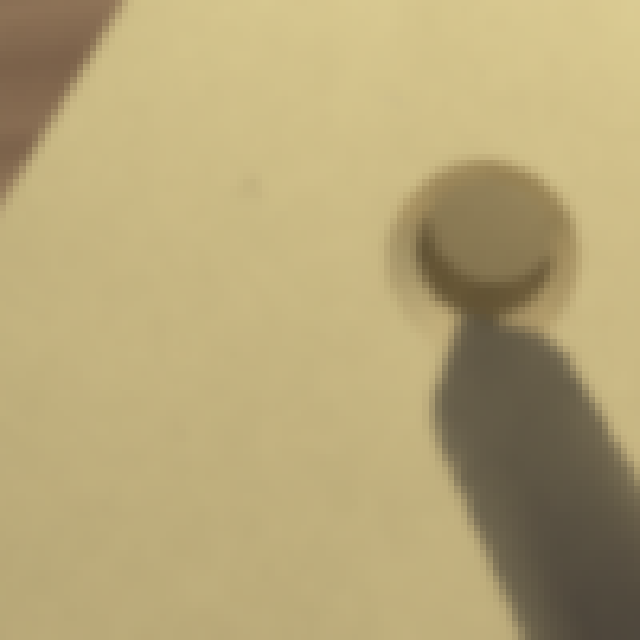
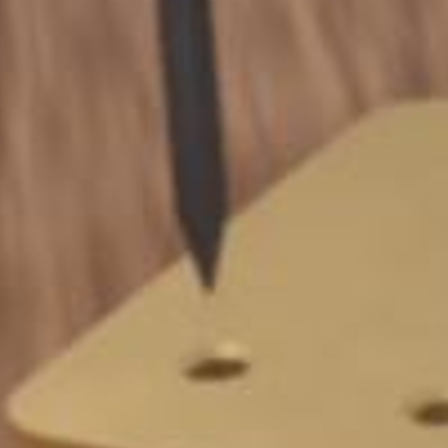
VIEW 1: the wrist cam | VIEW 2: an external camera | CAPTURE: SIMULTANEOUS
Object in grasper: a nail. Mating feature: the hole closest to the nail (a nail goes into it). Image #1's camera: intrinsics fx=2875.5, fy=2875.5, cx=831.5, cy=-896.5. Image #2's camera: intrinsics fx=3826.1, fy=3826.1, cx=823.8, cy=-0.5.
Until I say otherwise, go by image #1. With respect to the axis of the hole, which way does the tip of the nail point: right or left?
left
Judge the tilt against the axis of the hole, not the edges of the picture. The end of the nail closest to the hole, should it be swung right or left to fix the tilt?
It should be swung right.
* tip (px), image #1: (465, 324)
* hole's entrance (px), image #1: (482, 258)
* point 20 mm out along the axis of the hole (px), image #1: (426, 440)
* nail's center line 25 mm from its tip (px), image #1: (597, 585)
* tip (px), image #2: (209, 292)
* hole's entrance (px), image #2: (217, 361)
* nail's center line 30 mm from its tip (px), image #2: (183, 8)
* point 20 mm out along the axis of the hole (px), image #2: (197, 191)
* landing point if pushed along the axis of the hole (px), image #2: (217, 361)
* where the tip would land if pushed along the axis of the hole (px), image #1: (486, 257)
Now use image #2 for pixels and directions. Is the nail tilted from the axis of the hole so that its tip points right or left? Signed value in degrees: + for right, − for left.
-1
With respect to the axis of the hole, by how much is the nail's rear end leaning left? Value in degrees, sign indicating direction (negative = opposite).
-1
